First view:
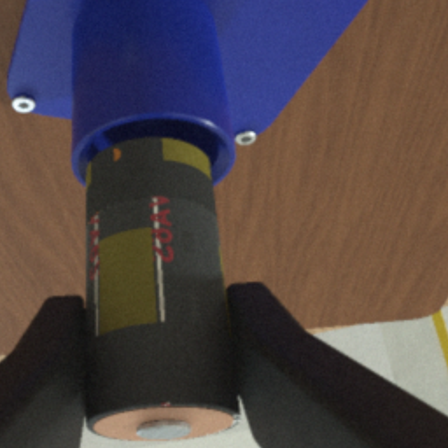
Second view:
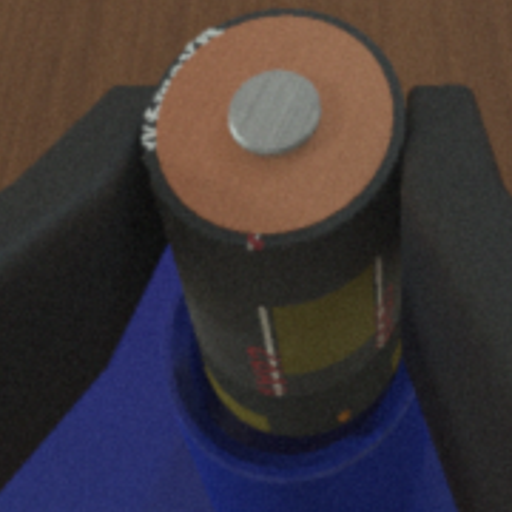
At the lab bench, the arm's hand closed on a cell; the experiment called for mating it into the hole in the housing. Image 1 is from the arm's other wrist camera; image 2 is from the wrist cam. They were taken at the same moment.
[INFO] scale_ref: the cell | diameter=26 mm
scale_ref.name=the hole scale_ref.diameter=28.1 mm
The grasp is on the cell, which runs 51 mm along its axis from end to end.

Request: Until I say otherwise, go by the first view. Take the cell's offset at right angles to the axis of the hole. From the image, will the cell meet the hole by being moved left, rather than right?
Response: No

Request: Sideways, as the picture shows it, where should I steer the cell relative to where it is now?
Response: Further right

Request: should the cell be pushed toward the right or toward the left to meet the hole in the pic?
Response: toward the right
